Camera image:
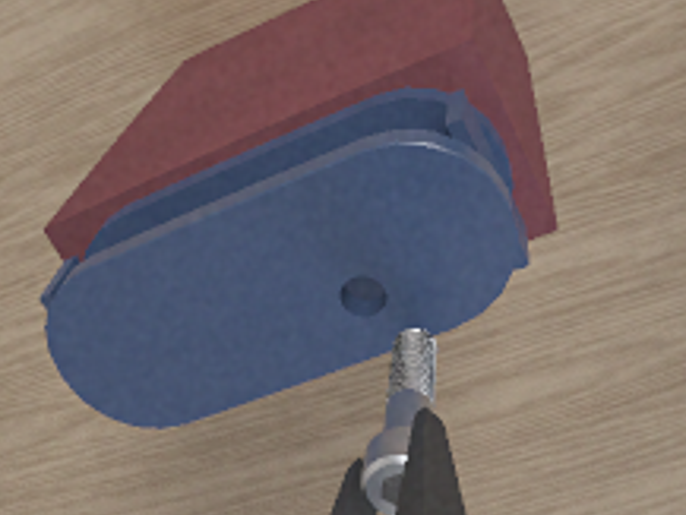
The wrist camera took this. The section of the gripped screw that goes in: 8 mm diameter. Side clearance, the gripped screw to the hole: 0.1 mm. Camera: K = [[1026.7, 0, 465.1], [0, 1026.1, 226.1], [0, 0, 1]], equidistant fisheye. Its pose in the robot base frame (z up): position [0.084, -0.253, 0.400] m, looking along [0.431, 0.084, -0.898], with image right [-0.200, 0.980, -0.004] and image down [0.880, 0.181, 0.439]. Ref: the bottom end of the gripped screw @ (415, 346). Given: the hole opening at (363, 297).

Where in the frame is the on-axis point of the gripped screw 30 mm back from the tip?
(406, 452)

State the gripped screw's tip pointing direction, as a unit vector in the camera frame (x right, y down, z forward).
[0.00, -0.44, 0.90]

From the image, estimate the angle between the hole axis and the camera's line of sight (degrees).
31°

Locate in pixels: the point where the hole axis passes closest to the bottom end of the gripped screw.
(361, 306)

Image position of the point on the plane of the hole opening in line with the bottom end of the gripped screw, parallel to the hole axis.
(416, 336)

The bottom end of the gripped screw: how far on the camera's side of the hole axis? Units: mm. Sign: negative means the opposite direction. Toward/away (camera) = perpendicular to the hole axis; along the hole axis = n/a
-6.6

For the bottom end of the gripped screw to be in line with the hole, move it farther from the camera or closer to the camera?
Closer

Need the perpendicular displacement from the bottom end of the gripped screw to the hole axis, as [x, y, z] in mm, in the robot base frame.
[-6.1, -10.5, 0.0]

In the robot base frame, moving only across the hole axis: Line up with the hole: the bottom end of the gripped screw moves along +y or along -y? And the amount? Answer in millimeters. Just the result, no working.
-y, 10.5 mm
